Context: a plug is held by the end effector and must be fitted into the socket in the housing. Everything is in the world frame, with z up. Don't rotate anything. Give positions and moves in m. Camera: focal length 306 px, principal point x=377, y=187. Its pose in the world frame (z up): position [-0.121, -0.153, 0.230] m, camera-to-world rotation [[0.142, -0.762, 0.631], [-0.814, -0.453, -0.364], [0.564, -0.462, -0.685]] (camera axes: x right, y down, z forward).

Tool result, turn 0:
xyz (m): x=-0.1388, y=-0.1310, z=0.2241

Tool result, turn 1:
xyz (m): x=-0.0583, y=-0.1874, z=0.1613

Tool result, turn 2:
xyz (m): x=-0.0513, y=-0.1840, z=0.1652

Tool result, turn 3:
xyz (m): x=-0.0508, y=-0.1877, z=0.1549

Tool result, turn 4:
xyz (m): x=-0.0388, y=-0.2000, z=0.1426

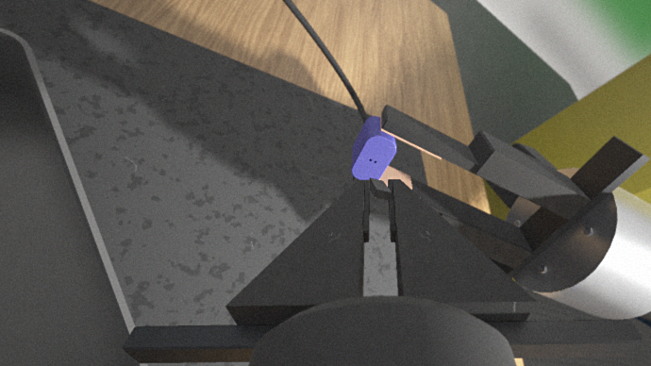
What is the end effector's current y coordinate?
-0.2000 m
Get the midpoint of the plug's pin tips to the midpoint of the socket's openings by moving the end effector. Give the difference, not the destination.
x=0.0120, y=0.0011, z=-0.0018
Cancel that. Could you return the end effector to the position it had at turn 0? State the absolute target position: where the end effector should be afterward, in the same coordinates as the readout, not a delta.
x=-0.1388, y=-0.1310, z=0.2241
